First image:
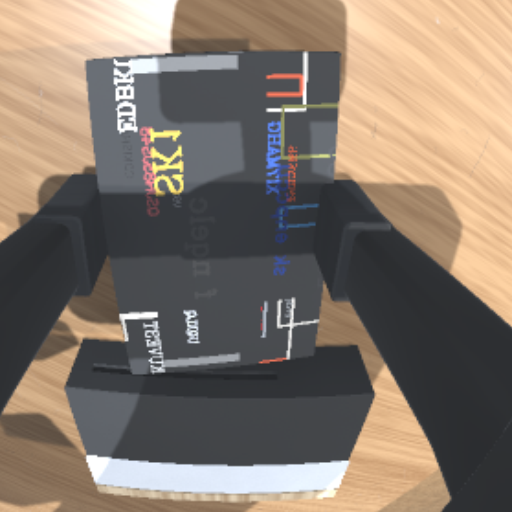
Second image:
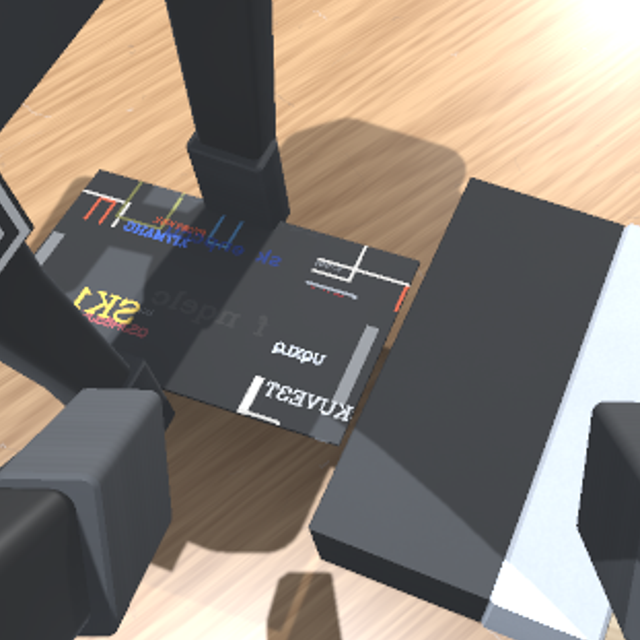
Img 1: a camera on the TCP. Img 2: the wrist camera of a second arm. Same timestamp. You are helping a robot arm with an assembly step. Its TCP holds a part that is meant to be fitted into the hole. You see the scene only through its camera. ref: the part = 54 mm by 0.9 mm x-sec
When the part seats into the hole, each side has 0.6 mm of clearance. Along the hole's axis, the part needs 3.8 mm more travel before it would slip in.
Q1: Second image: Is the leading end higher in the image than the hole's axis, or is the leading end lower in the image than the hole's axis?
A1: higher

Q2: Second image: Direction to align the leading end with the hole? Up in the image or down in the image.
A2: down

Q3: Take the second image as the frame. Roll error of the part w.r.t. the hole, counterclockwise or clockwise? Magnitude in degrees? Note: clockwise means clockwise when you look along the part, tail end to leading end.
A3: 7.6 degrees counterclockwise

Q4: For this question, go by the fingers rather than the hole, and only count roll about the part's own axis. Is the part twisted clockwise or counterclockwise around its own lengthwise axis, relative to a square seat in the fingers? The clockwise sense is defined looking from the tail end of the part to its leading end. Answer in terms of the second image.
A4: counterclockwise

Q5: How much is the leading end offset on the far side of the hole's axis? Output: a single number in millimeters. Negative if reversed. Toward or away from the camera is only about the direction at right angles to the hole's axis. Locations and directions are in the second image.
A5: +5.1

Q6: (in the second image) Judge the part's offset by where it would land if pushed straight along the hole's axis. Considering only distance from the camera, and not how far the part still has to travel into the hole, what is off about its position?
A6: It is too far from the camera

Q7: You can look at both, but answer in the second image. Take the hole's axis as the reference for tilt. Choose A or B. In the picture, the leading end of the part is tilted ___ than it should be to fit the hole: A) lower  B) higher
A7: B

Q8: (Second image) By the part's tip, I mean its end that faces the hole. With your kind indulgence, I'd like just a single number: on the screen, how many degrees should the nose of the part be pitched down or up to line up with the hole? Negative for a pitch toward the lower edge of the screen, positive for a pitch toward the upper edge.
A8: -2.6°

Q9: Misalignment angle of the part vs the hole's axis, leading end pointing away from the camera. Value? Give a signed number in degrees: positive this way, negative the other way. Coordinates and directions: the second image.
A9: +1.3
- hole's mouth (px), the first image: (183, 374)
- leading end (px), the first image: (224, 366)
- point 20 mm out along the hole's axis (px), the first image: (181, 323)
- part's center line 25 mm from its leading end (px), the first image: (222, 299)
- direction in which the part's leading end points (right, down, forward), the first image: [0.02, 0.92, 0.40]
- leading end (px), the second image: (382, 347)
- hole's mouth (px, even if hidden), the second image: (378, 398)
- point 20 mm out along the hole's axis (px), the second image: (294, 368)
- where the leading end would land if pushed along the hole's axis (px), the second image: (398, 353)
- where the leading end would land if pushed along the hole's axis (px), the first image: (224, 375)

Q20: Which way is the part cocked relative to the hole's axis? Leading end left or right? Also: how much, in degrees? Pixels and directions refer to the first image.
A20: 2.9 degrees right
